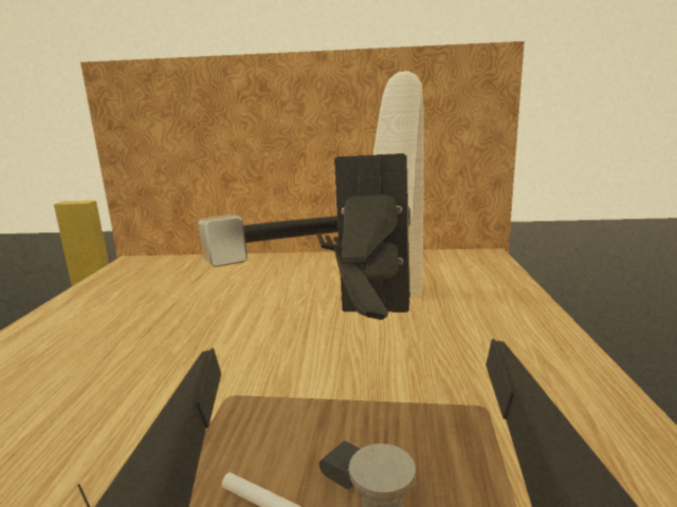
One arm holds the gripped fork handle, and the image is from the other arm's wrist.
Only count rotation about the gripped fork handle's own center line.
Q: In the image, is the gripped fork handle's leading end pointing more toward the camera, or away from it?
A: toward
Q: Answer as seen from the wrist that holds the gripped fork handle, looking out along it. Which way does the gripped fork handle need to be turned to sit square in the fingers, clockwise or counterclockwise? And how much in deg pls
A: clockwise, 16 degrees
